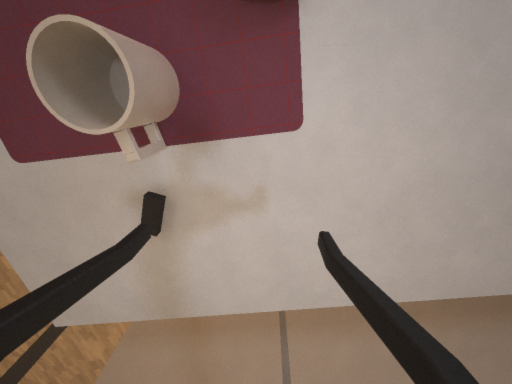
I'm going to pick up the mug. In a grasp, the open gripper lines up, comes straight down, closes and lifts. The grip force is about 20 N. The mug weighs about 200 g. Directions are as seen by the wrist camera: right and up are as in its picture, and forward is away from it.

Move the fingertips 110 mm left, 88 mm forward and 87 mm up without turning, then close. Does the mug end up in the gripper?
Yes.

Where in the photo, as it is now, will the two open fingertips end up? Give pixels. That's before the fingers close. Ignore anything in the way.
(79, 126) and (176, 128)
